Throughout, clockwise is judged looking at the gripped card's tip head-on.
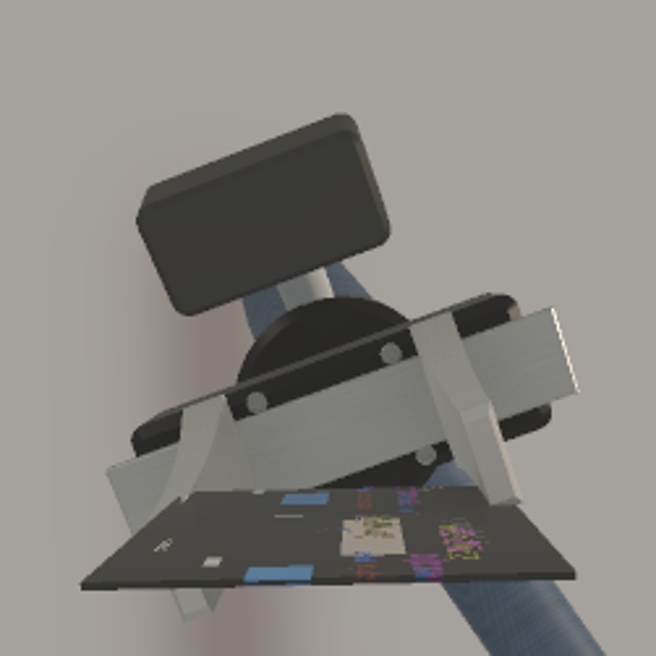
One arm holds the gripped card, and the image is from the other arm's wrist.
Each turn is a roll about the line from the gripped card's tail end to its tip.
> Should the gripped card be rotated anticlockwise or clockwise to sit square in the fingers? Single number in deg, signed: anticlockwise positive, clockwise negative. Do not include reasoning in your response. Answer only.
19
